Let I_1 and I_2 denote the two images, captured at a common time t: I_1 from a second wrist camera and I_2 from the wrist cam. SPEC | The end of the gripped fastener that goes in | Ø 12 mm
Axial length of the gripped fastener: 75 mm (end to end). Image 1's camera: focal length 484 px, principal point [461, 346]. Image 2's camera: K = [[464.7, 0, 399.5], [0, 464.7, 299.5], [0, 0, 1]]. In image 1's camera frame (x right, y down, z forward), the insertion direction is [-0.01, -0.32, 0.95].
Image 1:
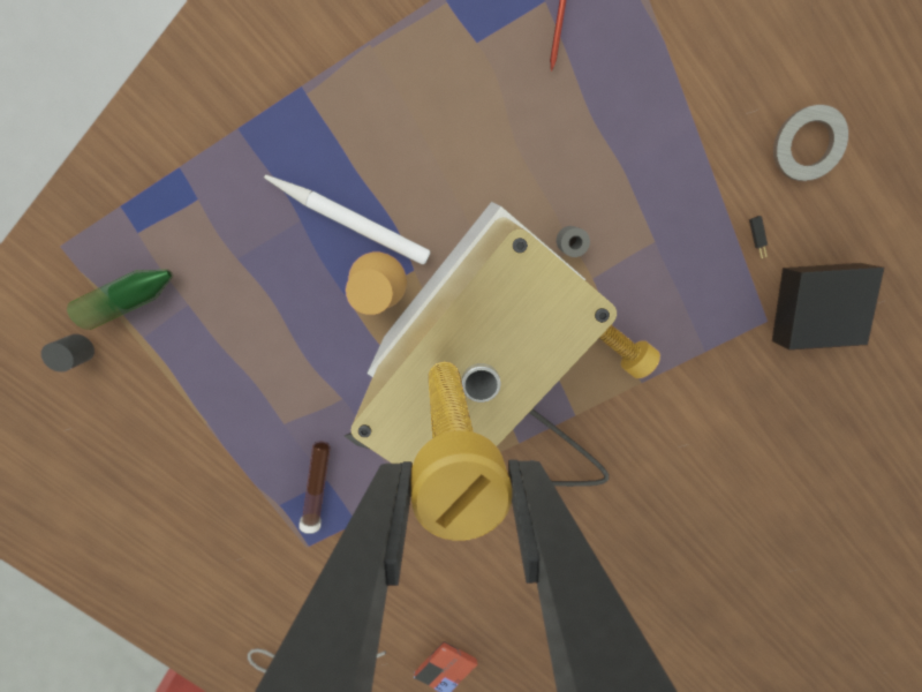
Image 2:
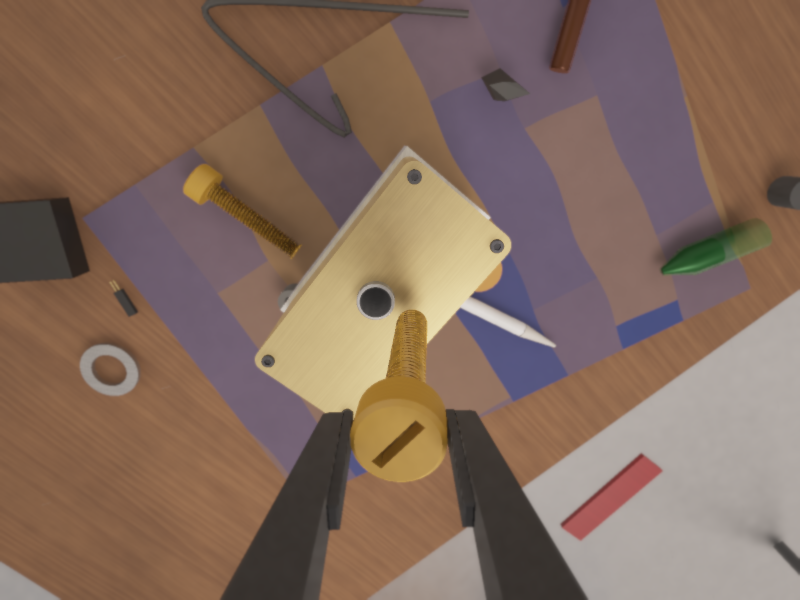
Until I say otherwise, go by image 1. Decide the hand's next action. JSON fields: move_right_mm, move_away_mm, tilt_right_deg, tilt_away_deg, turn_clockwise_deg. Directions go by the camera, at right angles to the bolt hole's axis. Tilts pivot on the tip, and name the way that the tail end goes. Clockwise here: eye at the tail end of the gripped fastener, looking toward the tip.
{"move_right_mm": 13.9, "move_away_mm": 6.8, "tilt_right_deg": -5, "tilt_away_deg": 0, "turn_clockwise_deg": 0}
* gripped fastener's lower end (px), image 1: [444, 376]
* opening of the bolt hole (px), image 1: [481, 385]
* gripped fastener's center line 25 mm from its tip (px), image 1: [448, 404]
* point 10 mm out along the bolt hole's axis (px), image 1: [482, 395]
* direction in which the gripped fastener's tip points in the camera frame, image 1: [-0.09, -0.31, 0.95]
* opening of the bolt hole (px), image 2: [375, 302]
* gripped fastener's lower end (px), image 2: [412, 323]
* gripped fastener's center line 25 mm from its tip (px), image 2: [408, 351]
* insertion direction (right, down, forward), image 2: [-0.01, -0.32, 0.95]
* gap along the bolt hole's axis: 6.1 mm
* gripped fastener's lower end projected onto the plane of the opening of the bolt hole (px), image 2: [411, 317]
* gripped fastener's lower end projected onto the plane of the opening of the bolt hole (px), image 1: [444, 370]
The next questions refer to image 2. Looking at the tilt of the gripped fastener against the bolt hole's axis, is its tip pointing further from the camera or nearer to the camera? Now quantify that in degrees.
0.5 deg nearer
